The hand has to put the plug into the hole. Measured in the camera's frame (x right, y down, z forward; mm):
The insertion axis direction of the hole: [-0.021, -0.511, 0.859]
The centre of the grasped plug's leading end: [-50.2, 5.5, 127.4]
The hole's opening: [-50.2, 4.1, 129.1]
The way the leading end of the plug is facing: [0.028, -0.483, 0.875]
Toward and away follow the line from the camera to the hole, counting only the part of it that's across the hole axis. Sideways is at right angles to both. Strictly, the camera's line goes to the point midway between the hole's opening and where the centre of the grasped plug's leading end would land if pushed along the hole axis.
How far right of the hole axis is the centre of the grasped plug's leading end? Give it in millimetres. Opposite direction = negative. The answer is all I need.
0

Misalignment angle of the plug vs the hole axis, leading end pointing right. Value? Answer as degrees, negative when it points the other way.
3.4

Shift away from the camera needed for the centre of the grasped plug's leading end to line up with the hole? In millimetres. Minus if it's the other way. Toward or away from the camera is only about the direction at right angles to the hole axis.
0
